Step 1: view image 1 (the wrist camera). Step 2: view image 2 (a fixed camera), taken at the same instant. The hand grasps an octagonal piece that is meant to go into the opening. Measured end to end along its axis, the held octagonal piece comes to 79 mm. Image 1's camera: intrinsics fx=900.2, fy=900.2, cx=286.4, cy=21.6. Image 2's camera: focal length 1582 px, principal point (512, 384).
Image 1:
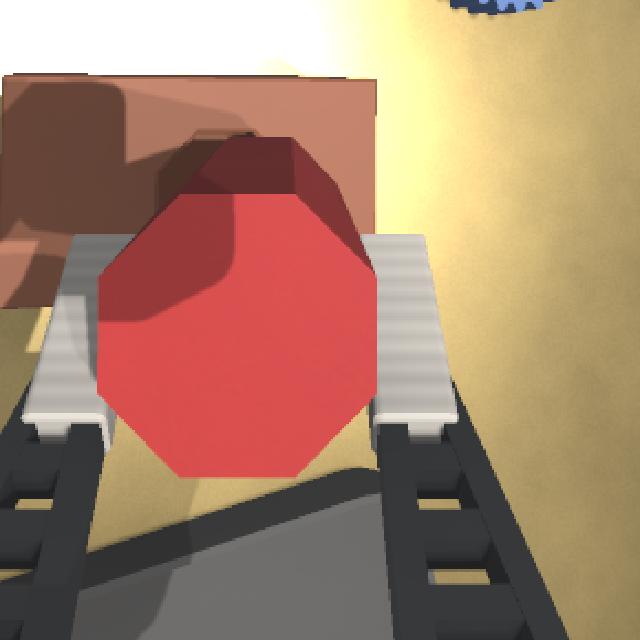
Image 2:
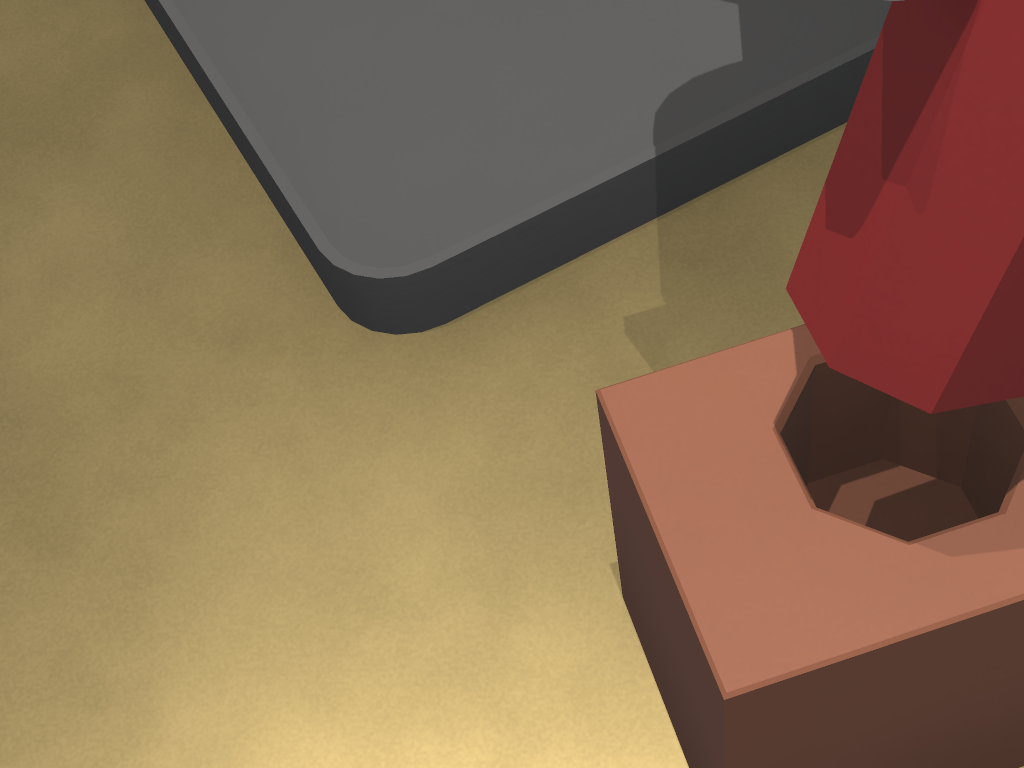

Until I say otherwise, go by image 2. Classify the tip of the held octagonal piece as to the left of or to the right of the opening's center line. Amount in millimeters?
0.3 mm left
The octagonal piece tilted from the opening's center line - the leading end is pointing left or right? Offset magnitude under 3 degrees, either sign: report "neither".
left
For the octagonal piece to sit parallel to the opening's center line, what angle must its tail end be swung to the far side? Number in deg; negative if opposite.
-7
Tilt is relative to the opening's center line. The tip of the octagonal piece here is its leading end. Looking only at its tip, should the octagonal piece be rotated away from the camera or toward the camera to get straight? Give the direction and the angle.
Away from the camera, 7°
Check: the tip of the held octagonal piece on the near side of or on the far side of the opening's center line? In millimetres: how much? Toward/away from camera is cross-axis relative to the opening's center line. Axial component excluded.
2.2 mm to the near side
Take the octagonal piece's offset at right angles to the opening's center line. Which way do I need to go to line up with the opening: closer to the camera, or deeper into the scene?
Deeper into the scene.
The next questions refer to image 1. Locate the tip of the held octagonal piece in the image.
(259, 213)
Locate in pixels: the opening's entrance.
(225, 200)
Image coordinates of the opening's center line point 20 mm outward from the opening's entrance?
(243, 214)
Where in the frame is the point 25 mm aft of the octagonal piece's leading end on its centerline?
(255, 238)
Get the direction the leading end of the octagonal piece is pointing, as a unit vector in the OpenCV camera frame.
[0.00, 0.05, 1.00]
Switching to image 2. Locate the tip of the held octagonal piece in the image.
(919, 308)
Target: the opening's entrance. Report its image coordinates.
(903, 431)
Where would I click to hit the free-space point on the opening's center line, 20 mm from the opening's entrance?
(917, 341)
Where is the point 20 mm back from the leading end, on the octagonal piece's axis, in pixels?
(979, 183)
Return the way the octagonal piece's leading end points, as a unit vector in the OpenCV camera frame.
[-0.12, 0.63, 0.77]
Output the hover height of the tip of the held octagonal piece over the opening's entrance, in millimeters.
29.2
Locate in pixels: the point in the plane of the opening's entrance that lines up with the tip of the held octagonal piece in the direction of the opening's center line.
(899, 445)
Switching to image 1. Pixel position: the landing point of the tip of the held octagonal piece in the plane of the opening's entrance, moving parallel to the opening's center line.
(231, 192)
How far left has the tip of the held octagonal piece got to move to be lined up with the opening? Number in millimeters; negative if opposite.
1.4
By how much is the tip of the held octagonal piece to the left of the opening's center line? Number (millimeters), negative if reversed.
-1.4
